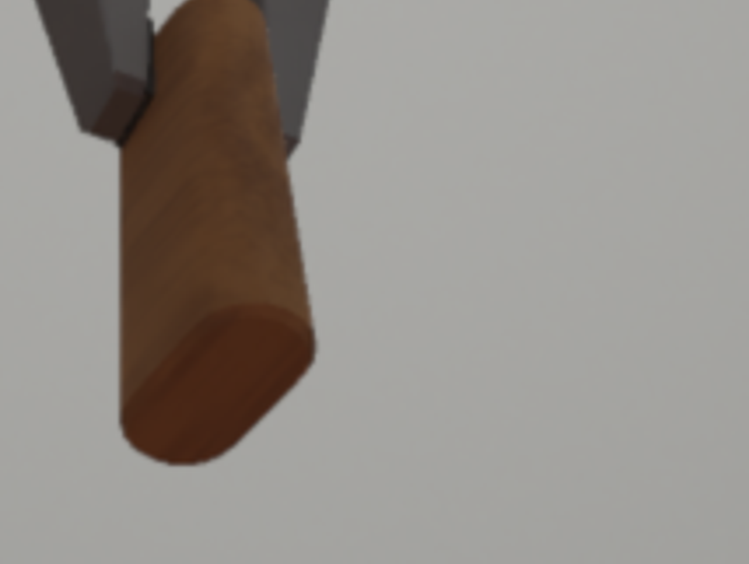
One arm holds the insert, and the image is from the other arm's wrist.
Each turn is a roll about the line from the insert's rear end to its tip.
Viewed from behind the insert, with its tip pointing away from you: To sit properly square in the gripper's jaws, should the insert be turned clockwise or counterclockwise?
clockwise
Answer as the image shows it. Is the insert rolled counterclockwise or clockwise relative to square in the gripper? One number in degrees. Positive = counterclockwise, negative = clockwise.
-7
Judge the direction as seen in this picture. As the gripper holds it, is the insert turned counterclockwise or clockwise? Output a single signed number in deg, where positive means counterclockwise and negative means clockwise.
-7
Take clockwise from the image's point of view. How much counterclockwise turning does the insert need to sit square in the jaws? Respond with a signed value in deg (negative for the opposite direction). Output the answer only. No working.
7
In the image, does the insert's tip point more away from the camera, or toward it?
toward
